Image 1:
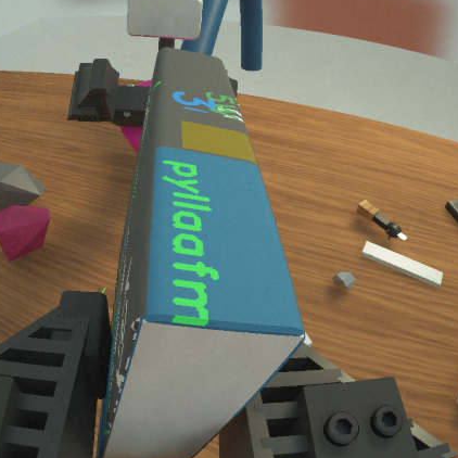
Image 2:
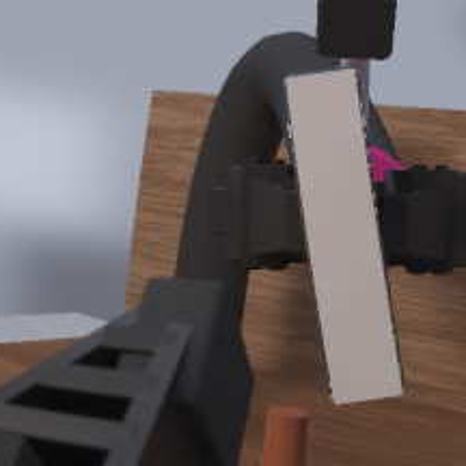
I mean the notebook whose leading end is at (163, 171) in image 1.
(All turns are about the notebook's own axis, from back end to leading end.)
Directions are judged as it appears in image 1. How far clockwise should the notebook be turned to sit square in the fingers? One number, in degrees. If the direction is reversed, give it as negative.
-10
